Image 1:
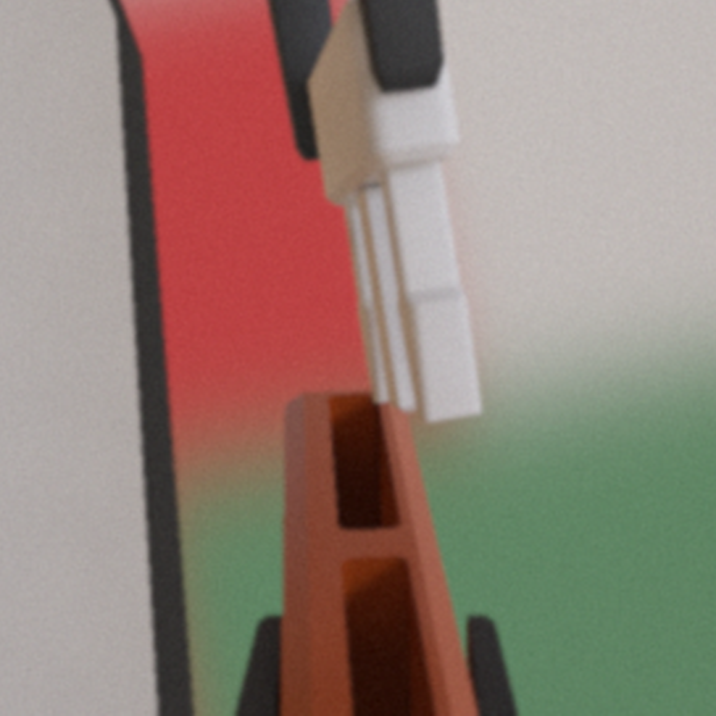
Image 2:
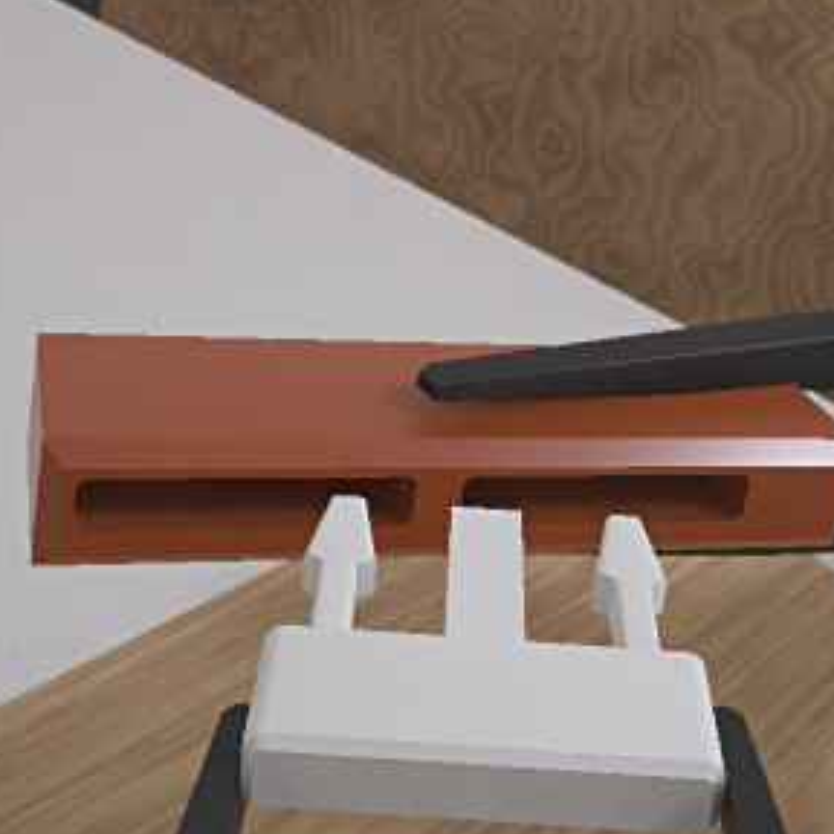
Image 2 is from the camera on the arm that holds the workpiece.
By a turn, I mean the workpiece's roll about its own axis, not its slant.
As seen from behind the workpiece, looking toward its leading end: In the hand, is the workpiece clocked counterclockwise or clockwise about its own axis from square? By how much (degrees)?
Clockwise, 4 degrees

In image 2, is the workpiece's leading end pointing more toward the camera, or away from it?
Away

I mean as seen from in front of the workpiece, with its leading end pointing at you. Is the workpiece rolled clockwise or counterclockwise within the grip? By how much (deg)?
Counterclockwise, 4 degrees
